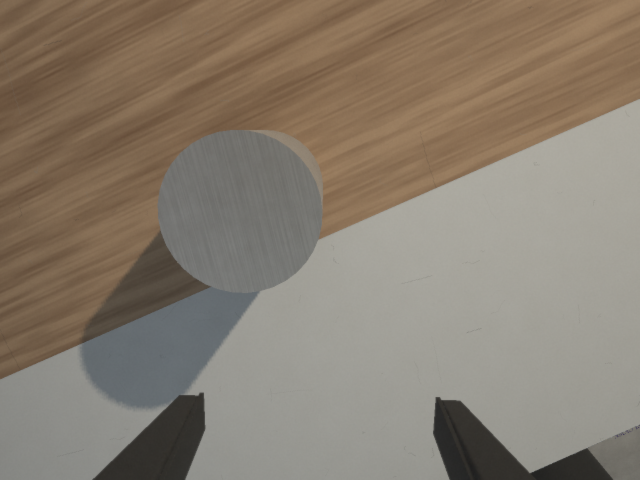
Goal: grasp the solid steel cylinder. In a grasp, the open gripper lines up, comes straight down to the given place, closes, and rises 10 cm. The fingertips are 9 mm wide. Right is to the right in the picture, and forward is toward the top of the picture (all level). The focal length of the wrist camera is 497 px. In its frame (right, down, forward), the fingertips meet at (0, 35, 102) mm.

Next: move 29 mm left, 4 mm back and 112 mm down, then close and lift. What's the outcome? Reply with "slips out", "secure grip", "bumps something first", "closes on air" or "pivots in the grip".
slips out

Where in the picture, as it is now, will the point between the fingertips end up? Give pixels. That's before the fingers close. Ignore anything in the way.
(254, 276)

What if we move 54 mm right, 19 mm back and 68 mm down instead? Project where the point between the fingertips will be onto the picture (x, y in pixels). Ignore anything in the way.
(476, 354)

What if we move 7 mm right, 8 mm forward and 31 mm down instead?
(346, 320)

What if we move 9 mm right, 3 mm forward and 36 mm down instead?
(354, 331)

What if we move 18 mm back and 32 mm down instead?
(320, 408)

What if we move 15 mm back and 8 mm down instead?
(319, 454)

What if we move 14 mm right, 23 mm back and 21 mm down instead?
(376, 450)

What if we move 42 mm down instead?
(320, 332)
